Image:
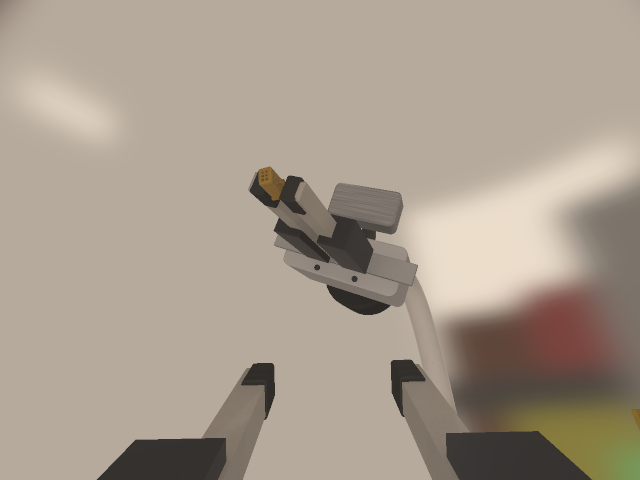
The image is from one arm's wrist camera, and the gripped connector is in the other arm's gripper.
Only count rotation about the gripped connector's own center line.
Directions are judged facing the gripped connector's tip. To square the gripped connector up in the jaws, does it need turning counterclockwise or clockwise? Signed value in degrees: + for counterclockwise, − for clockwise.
-26
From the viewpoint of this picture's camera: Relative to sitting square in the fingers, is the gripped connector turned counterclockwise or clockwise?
Counterclockwise
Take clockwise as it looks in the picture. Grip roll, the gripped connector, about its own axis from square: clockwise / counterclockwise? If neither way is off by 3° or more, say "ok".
Counterclockwise
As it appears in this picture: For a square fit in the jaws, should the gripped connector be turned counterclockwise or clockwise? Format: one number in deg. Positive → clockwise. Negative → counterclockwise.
+26
